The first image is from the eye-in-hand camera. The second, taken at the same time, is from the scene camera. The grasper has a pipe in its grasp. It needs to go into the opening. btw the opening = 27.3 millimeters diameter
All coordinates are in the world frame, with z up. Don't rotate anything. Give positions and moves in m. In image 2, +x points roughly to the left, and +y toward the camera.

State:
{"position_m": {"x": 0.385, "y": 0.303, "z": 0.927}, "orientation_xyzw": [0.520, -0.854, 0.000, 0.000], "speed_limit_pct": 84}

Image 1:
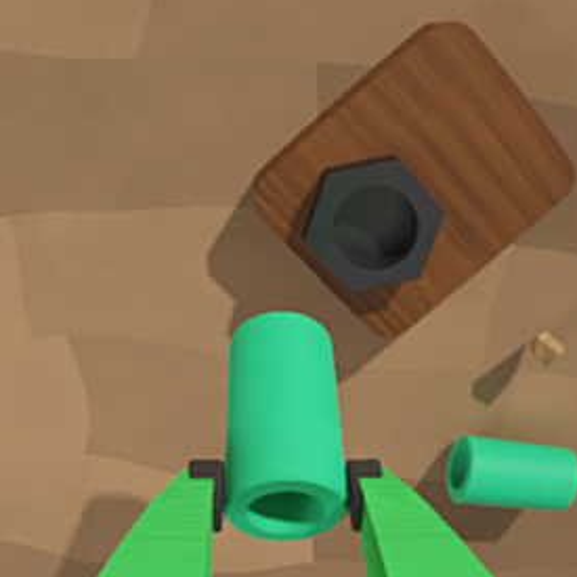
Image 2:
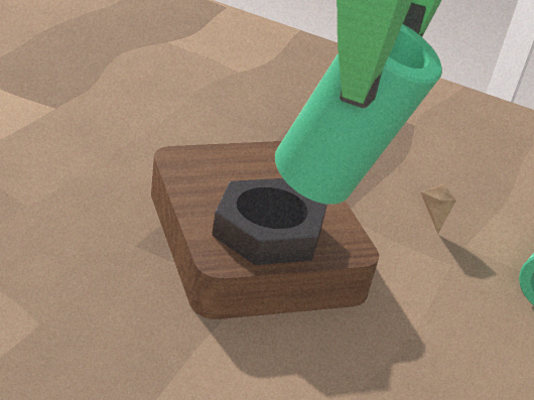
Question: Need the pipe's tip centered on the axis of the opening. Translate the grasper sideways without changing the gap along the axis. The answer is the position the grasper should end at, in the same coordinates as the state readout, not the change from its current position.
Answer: {"x": 0.391, "y": 0.266, "z": 0.927}
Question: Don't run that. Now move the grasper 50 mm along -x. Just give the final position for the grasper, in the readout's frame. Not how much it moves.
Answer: {"x": 0.335, "y": 0.303, "z": 0.927}
